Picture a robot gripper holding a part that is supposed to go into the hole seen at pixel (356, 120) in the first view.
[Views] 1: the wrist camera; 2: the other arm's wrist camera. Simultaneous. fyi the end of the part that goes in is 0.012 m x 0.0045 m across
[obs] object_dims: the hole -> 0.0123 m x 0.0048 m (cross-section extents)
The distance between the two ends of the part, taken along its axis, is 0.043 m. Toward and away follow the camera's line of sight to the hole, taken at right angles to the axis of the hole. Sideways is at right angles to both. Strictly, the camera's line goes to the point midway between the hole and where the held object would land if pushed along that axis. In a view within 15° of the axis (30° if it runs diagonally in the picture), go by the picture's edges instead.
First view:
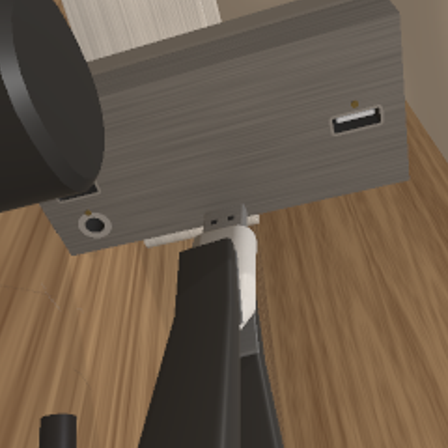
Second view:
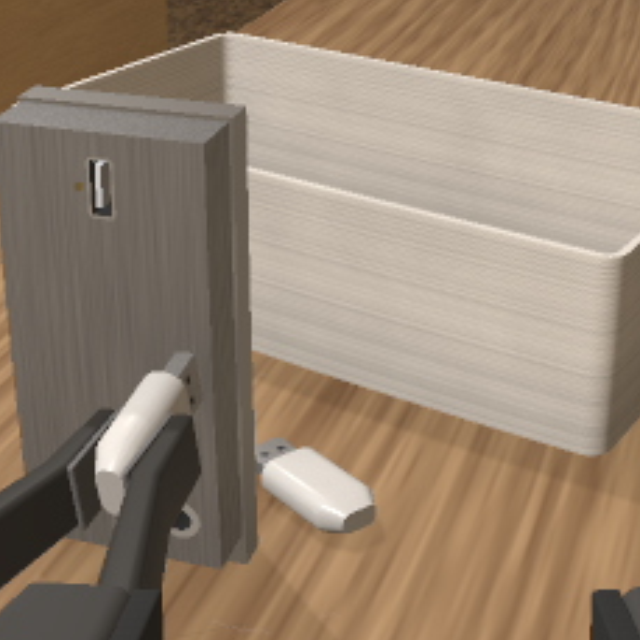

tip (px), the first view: (226, 212)
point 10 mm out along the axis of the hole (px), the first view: (365, 141)
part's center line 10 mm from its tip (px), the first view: (224, 235)
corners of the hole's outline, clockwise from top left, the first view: (331, 119), (379, 107), (381, 122), (334, 134)
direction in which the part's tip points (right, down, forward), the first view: [0.09, -0.66, 0.75]
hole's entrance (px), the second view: (100, 188)
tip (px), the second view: (189, 375)
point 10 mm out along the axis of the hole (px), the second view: (80, 205)
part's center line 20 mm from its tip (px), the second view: (155, 427)
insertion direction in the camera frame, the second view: [0.24, -0.28, 0.93]
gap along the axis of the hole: 2 mm
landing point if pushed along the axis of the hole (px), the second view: (192, 372)
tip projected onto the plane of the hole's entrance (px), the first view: (226, 209)
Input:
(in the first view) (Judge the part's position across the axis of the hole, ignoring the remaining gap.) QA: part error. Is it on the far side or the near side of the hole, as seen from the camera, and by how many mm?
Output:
Far side, 19 mm
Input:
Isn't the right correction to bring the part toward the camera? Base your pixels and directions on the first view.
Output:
Yes
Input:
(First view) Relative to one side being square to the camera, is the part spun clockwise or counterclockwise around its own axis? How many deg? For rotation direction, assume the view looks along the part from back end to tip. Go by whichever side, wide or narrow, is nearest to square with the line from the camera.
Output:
23° counterclockwise
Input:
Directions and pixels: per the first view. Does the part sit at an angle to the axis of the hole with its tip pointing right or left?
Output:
right
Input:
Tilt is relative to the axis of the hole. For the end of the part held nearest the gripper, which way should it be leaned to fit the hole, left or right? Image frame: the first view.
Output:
right
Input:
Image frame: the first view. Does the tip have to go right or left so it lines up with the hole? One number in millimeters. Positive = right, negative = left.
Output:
40
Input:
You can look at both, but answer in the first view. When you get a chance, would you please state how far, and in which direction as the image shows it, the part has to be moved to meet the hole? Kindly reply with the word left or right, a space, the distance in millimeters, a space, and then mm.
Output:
right 40 mm
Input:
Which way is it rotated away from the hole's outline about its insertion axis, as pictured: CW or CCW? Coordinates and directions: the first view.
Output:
CCW
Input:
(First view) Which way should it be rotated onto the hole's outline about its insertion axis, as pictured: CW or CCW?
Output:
CW
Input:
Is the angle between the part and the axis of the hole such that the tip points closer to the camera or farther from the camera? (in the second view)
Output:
closer
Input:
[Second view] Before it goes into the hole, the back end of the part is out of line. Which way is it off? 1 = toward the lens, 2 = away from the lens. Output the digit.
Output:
2
